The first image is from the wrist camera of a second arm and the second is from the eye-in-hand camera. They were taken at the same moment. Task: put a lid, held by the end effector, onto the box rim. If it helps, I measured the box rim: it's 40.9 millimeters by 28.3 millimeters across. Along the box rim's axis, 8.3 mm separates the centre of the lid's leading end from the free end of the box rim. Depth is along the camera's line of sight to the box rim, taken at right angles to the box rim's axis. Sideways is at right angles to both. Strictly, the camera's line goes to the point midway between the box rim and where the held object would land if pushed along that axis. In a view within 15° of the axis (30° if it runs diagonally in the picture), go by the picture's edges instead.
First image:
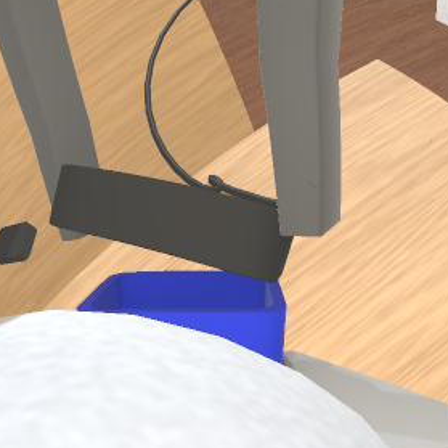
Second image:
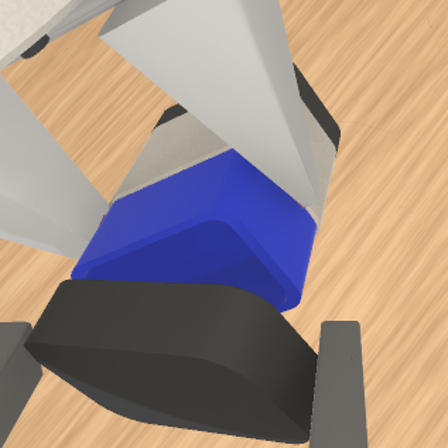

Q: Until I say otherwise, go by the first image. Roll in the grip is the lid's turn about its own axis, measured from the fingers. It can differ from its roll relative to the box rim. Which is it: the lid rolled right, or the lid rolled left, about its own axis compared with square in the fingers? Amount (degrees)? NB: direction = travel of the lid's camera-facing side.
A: right, 21 degrees
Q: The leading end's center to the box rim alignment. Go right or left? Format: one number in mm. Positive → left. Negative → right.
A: -2.2
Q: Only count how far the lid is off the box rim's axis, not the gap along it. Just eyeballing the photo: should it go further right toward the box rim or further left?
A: It should go further right.
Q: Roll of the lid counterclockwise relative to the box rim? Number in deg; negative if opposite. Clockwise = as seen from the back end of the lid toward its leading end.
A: -11
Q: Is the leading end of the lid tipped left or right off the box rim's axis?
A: left
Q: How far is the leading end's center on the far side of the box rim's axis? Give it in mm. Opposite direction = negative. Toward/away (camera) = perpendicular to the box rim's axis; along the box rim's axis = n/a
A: 3.8
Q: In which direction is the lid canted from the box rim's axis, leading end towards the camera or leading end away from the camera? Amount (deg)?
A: towards, 7 degrees
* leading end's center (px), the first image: (172, 246)
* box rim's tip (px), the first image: (184, 287)
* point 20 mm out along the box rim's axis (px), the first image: (181, 193)
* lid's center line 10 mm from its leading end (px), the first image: (184, 202)
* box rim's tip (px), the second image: (185, 287)
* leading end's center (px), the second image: (193, 328)
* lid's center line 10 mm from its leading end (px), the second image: (170, 382)
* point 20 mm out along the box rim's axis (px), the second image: (149, 376)
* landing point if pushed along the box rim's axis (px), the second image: (206, 294)
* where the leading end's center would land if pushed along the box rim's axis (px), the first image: (174, 283)
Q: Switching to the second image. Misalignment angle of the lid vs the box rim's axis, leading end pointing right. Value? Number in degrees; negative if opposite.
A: 3
